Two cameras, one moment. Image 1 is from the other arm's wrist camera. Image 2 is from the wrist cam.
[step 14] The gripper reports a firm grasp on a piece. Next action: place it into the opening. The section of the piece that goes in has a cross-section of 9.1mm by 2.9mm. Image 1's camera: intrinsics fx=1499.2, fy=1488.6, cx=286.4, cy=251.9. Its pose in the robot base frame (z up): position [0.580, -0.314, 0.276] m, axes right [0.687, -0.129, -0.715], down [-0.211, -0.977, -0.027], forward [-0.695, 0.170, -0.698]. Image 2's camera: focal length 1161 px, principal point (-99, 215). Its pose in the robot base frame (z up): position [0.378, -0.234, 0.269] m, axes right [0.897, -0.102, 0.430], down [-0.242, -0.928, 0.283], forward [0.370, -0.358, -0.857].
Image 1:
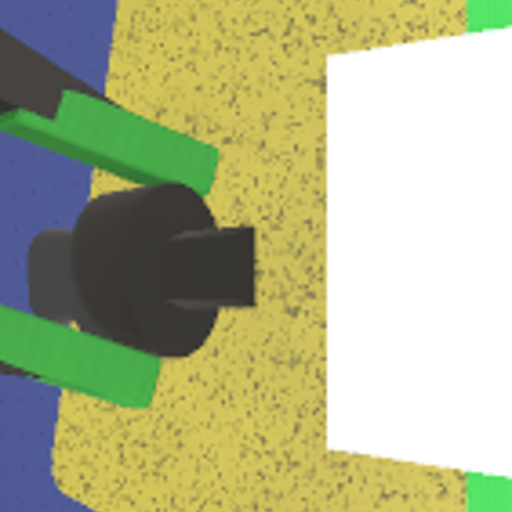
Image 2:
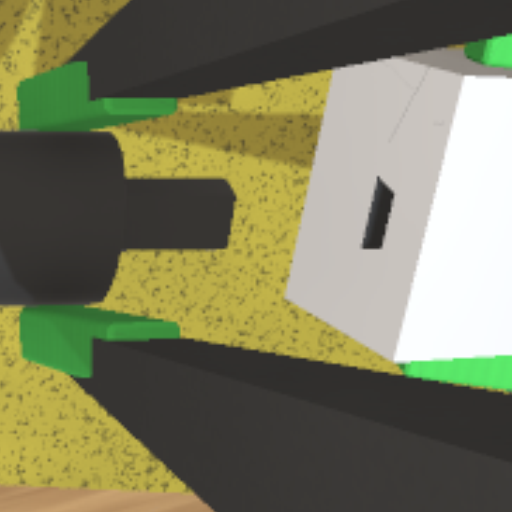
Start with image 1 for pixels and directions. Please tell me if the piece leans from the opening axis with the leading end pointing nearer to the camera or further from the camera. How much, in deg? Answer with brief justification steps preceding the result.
Leading end at (245, 266)
50 mm back along its center line: (60, 276)
If it were straight, that would be at (20, 263)
The difference has a component of 38.4 px further from the camera
At about 6.57 px/mm, that's 38.4 / 6.57 = 5.8 mm
Its back end leans asin(5.8 / 50) = 7° that way, so its leading end points nearer to the camera
=> nearer, 7 deg
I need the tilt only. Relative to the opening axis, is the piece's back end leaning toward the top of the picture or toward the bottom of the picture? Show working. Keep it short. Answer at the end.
Leading end at (245, 266)
50 mm back along its center line: (60, 276)
If it were straight, that would be at (20, 263)
The difference has a component of 12.6 px toward the bottom of the picture
At about 7.37 px/mm, that's 12.6 / 7.37 = 1.7 mm
Its back end leans asin(1.7 / 50) = 2° that way, so its leading end points toward the top of the picture
=> down
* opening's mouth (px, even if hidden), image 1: (389, 269)
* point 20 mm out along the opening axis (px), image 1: (262, 267)
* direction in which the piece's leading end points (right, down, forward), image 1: [0.53, -0.04, -0.85]
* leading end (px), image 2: (226, 218)
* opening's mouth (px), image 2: (378, 217)
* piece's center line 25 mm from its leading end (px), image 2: (28, 219)
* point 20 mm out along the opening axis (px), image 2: (246, 218)
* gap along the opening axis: 22.9 mm
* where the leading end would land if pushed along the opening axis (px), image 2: (379, 216)
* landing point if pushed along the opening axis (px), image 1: (389, 268)
